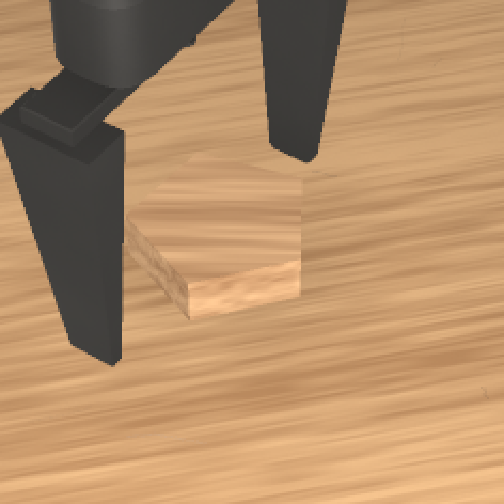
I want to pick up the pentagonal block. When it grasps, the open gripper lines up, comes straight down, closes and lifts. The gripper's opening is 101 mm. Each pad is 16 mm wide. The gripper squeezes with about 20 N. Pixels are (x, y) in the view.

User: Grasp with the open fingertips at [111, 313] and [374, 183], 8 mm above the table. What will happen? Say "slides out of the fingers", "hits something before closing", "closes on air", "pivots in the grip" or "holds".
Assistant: holds
